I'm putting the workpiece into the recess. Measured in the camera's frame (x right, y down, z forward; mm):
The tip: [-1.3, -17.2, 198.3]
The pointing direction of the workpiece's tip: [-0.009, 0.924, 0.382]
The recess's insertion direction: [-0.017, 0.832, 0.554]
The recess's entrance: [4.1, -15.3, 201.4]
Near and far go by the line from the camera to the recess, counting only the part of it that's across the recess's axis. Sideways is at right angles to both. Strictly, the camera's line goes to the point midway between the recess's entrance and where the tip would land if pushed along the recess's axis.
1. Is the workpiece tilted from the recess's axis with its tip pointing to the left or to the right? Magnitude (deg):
0.6° right
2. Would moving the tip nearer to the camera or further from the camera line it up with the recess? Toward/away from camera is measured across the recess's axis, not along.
Further
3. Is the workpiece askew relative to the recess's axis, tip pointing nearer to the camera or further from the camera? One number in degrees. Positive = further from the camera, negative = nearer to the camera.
-11.2
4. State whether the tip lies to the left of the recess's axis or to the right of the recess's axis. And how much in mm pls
5.4 mm left
